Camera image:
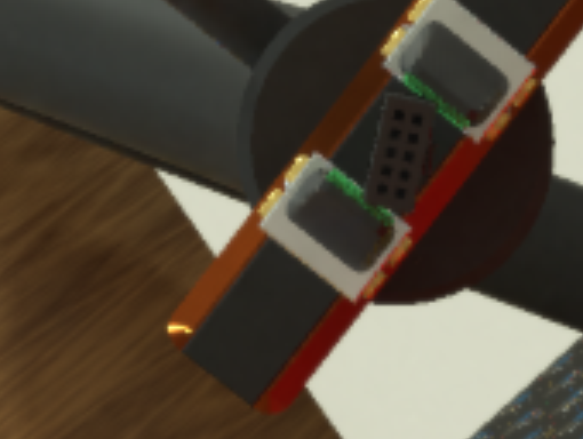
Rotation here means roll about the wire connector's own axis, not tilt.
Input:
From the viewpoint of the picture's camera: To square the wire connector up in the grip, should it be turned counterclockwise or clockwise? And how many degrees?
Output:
clockwise, 25°

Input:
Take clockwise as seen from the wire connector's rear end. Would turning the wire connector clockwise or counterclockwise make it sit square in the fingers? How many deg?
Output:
counterclockwise, 25°

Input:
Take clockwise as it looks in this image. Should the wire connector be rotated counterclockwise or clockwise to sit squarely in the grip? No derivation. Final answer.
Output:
clockwise
